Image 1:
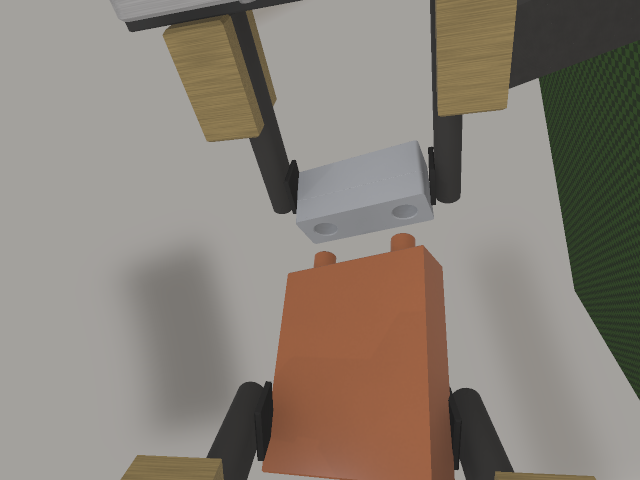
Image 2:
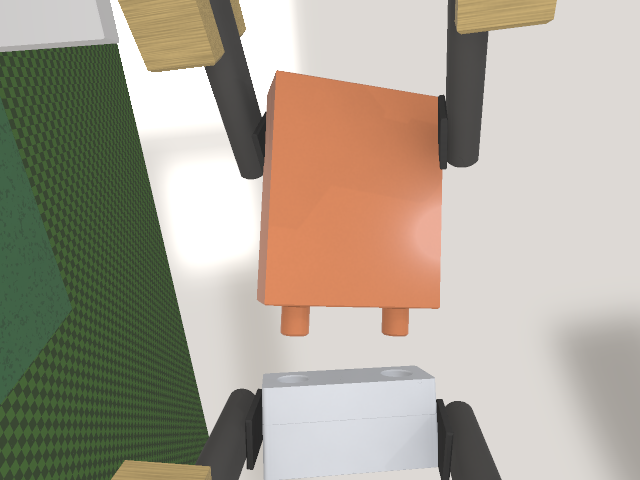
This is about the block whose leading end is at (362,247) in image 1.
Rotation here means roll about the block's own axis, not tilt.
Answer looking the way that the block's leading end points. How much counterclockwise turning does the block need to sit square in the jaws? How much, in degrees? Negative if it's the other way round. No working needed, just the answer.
-29
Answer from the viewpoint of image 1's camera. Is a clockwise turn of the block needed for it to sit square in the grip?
yes
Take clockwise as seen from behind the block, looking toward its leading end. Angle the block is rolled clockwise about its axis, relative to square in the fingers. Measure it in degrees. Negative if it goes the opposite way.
-29
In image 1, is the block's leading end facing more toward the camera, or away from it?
away
